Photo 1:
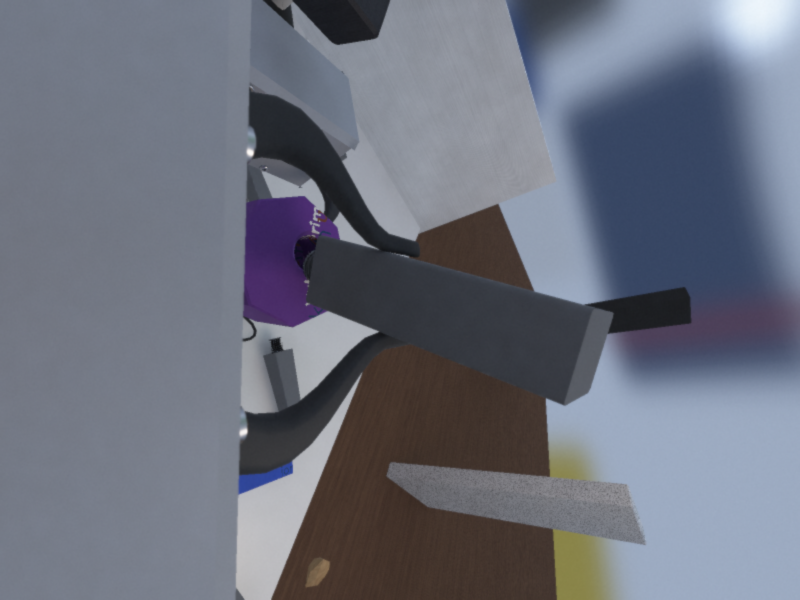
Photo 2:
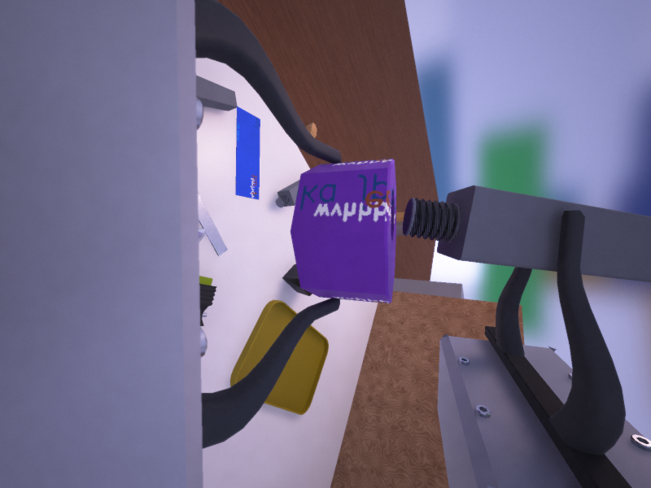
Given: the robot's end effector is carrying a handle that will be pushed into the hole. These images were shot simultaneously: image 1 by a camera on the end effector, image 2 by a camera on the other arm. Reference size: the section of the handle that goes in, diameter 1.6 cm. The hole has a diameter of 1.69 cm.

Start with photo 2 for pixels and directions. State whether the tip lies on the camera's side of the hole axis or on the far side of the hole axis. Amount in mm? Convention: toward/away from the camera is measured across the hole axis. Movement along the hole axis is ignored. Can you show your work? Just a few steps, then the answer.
Photo 2: tip at (407, 216), hole at (392, 215)
Photo 1: tip at (318, 266), hole at (312, 253)
Let g be the gap along the axis, d the offset away from photo 2's camera, and s the offset downward in photo 2
s ≈ 0.6 mm
In photo 2 it looks 5.6 mm out along the axis: 1.0 g + 0.06 d = 5.6
In photo 1 it looks 5.9 mm across the axis (down is positive): 0.98 d - 0.18 s = 5.9
Solving: g = 5.2 mm, d = 6.1 mm
So: 6.1 mm to the far side
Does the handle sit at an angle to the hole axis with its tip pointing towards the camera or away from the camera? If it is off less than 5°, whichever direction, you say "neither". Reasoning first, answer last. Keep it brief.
If it were straight, the handle would be seen about 90° from end-on
It's seen about 101° from end-on
Its rear end leans 101 - 90 = 11° away from the camera, so its tip points towards the camera
So: Towards
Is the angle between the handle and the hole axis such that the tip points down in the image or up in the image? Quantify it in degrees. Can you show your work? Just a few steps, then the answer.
Tip at (407, 216)
50 mm back along its center line: (540, 235)
If it were straight, that would be at (561, 215)
The difference has a component of 21.7 px down in the image
At about 2.78 px/mm, that's 21.7 / 2.78 = 7.8 mm
Its rear end leans asin(7.8 / 50) = 9° that way, so its tip points up in the image
So: 9° up
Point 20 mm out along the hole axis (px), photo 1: (343, 251)
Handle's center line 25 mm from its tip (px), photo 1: (351, 277)
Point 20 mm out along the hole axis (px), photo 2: (450, 214)
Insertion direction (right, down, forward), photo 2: [-0.95, -0.02, 0.31]
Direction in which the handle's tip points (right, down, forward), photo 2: [-0.98, -0.16, 0.10]
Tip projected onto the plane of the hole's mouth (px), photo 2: (393, 216)
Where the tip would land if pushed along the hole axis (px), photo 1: (311, 266)
